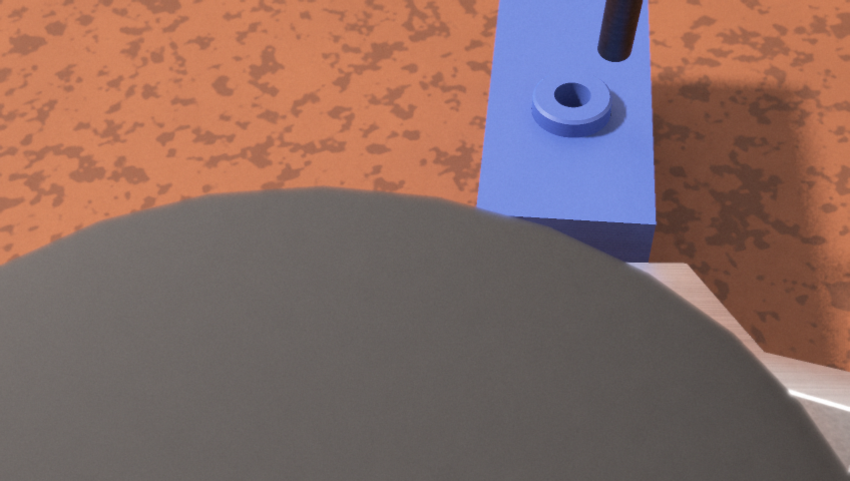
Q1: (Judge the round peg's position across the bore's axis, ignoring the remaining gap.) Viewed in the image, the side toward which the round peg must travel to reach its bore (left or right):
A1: Left
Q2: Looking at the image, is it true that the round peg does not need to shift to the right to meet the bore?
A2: Yes
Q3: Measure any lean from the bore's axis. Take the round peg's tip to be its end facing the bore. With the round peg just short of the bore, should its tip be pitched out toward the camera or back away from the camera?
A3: Out toward the camera
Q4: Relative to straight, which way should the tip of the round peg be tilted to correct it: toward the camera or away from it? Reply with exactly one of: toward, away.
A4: toward
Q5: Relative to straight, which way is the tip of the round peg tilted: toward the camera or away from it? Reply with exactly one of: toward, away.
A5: away
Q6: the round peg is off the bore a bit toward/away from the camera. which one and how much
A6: away, 1.3 mm
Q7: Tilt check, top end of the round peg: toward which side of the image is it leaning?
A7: Right
